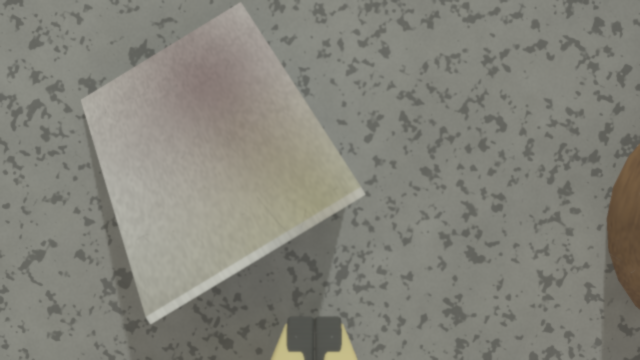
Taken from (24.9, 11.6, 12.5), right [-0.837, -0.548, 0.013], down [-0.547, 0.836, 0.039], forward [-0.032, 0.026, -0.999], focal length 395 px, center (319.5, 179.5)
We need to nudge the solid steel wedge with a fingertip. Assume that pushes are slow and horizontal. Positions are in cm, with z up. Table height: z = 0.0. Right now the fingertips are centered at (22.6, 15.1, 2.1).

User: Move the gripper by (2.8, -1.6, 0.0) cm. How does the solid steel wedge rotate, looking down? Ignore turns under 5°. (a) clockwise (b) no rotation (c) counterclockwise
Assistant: b

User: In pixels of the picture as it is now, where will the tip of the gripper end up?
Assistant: (257, 216)

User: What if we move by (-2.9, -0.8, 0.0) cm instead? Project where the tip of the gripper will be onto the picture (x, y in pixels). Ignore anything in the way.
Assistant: (423, 357)
